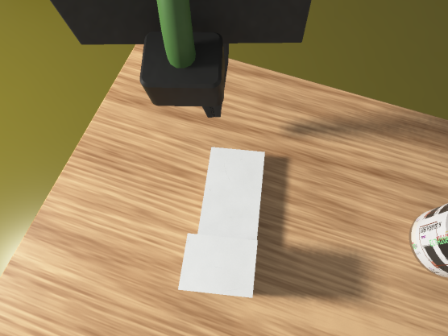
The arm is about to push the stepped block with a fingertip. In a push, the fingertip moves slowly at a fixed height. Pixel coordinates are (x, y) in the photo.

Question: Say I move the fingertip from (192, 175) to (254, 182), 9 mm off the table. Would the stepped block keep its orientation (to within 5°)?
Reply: No

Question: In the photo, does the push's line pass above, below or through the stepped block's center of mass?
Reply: Above it

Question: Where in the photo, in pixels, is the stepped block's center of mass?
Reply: (226, 237)

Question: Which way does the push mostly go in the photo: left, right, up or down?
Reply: right
